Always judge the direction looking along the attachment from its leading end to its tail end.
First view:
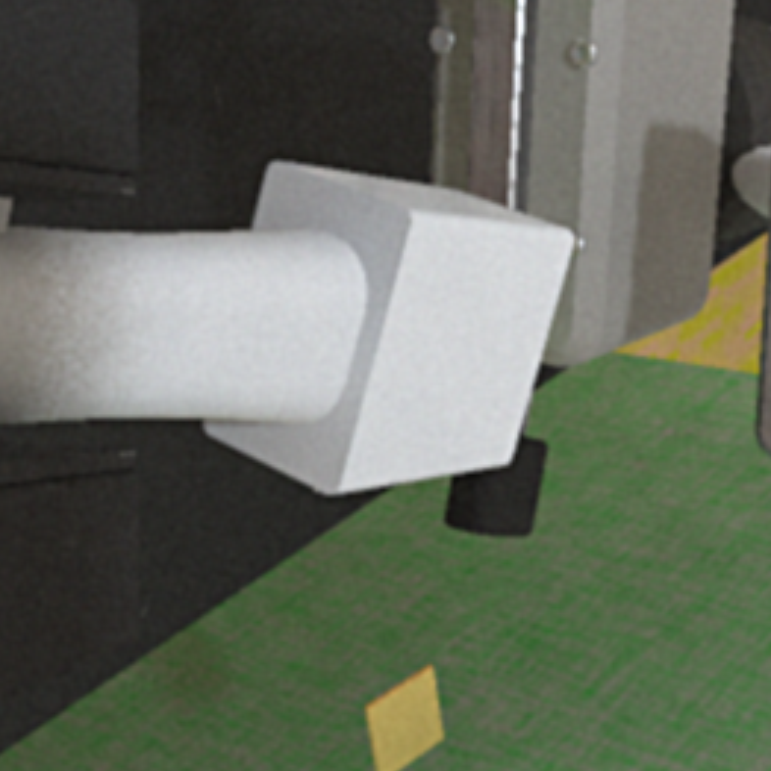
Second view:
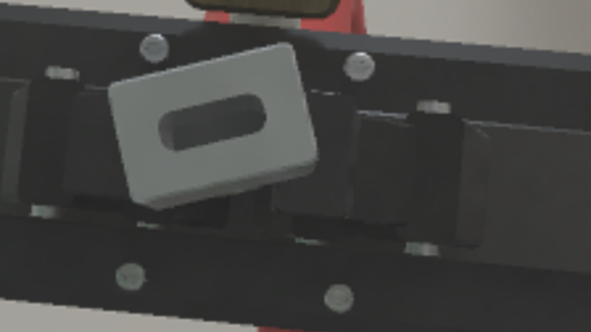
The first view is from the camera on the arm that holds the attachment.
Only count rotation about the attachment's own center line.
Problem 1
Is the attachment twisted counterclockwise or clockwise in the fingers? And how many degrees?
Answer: counterclockwise, 19°
